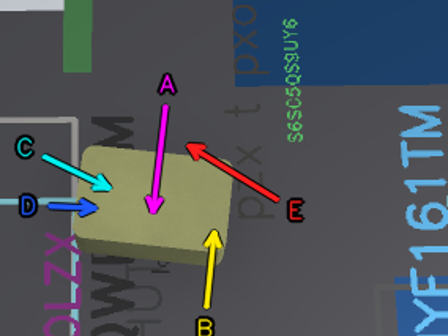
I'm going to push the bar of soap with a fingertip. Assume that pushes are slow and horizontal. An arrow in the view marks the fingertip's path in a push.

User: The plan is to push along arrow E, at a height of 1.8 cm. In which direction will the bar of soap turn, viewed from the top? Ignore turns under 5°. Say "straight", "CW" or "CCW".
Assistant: CCW
